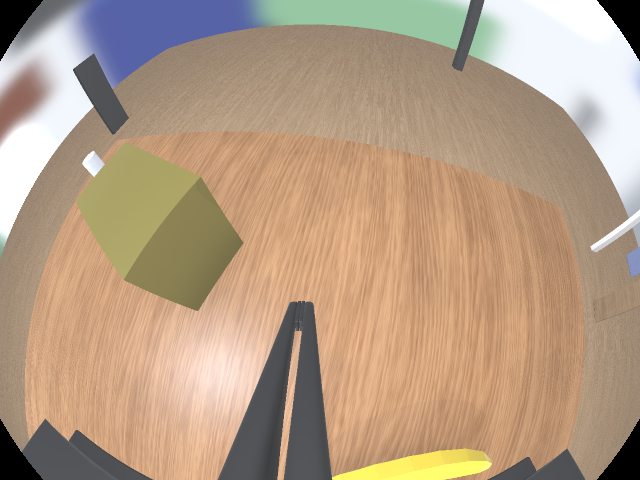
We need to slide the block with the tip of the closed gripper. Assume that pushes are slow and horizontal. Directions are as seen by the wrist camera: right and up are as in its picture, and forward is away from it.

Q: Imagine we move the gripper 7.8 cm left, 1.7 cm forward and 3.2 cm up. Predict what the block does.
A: It slides along with almost no turn.
